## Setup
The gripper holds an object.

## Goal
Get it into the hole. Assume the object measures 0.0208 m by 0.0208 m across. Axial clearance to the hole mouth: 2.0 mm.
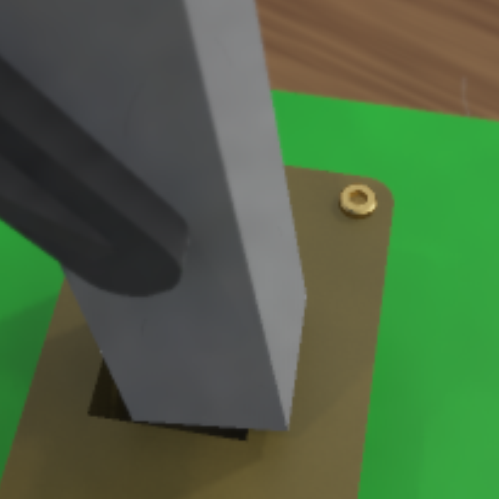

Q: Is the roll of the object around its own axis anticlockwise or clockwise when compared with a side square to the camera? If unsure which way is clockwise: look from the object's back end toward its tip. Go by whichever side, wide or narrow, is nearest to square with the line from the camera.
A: Clockwise

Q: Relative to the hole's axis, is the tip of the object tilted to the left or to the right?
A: Right

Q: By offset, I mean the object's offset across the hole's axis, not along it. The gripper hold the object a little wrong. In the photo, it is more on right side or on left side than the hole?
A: Right side

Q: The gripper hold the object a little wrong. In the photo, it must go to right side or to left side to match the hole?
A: Left side

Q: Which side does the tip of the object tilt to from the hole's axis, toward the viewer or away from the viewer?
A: Toward

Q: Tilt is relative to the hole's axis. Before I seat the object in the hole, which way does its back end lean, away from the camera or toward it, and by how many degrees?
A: Away from the camera, by 2.3 degrees.

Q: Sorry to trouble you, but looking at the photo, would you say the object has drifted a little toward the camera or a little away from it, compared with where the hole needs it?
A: toward

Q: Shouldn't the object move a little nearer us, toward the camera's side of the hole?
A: No

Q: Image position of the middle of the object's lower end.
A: (222, 356)

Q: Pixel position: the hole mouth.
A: (182, 357)

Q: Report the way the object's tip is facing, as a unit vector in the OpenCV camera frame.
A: [0.13, 0.59, 0.80]

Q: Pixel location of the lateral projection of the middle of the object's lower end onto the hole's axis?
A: (182, 350)

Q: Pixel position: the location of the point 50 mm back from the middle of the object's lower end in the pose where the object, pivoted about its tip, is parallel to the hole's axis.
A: (220, 117)

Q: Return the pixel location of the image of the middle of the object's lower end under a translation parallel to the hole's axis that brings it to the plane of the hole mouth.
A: (222, 363)
